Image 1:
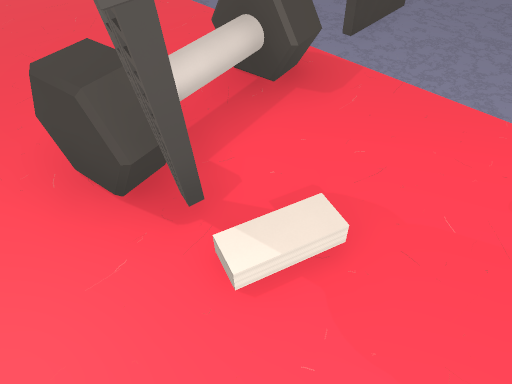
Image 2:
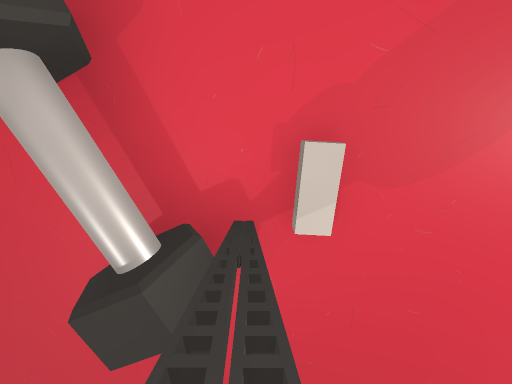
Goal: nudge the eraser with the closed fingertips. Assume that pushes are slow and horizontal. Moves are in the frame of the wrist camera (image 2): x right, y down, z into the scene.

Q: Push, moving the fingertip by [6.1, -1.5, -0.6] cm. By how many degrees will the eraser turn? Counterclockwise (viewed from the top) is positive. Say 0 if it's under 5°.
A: 59

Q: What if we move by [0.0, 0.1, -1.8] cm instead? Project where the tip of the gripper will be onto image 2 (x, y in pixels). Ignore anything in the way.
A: [242, 233]

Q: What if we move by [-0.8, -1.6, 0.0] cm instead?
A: [231, 199]
